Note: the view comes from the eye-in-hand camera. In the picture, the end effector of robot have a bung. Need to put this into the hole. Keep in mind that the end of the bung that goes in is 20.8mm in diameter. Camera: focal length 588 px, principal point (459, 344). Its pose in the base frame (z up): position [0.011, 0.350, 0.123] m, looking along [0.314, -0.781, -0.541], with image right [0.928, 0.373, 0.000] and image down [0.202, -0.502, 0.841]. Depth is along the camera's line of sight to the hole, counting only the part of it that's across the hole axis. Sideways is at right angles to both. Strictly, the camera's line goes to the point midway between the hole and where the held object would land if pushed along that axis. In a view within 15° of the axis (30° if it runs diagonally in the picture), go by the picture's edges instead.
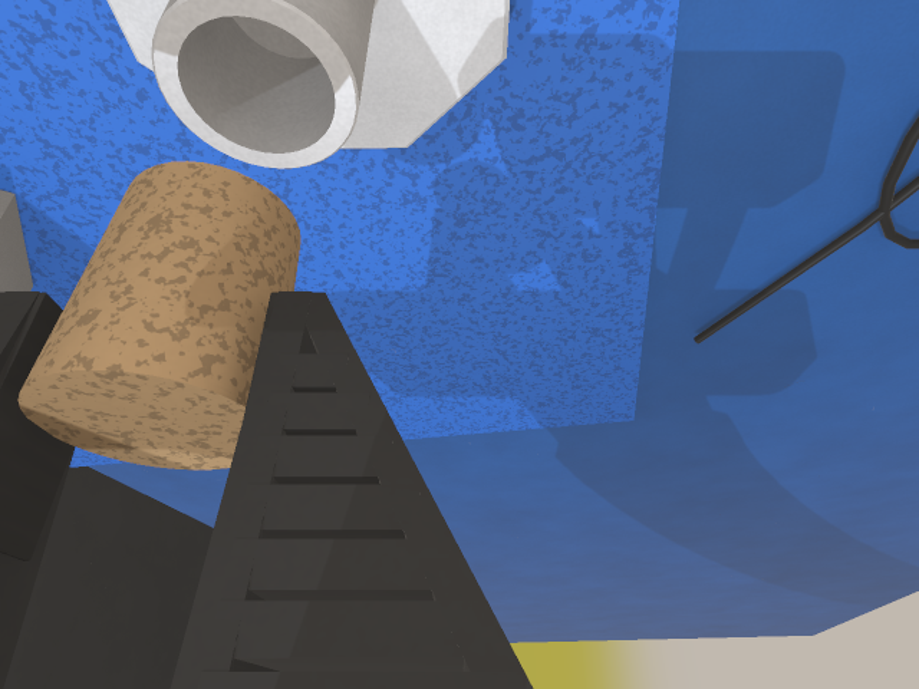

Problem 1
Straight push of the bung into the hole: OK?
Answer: Yes. It's lined up and straight, so slide it straight in.
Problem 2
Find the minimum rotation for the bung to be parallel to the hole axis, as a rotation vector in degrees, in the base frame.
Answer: [0, 0, 0]
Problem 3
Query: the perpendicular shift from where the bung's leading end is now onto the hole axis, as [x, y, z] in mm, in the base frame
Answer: [0.1, 0.1, 0.0]
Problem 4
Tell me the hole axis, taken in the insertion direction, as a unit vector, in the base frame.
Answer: [0.00, 0.00, -1.00]
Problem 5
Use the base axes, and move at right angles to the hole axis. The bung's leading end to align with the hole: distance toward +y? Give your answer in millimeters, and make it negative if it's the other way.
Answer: 0
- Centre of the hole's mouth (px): (258, 92)
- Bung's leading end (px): (216, 227)
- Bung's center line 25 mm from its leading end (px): (158, 416)
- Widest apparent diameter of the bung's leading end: 181 px
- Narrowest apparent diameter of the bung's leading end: 107 px
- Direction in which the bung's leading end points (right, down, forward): [0.00, -0.84, 0.54]
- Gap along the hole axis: 26 mm
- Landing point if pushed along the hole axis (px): (257, 92)
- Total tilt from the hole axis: 0 degrees
